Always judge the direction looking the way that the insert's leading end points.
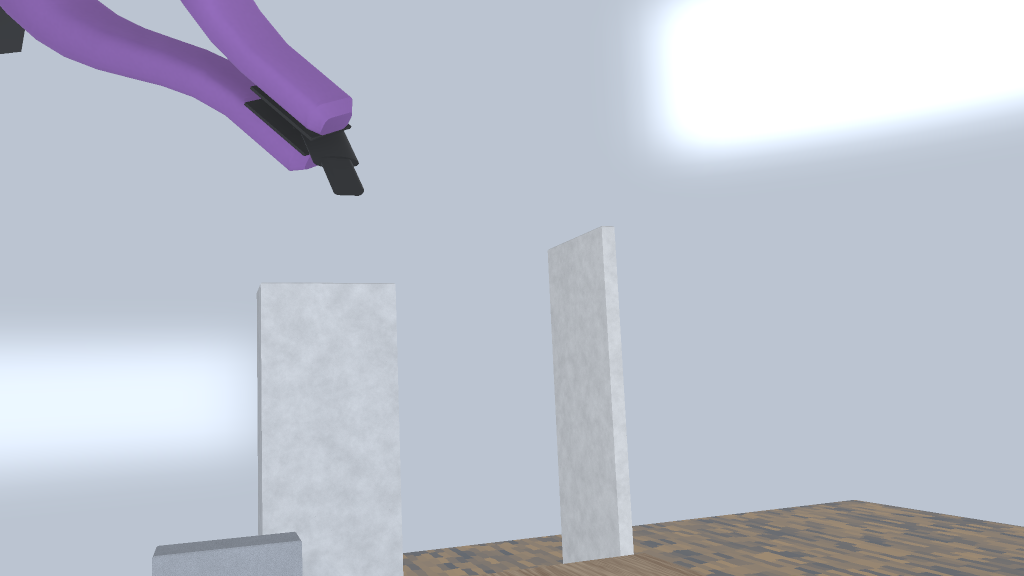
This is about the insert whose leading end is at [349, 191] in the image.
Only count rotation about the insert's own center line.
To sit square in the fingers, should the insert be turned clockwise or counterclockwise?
counterclockwise

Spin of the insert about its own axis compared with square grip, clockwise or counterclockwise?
clockwise
